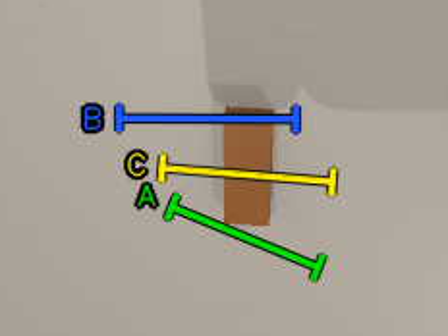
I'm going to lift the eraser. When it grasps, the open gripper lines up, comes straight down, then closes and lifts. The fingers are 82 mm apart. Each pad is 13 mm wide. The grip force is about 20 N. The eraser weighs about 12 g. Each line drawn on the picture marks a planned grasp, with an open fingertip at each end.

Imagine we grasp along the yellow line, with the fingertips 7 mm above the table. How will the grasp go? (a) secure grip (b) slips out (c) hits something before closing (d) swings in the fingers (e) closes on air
a
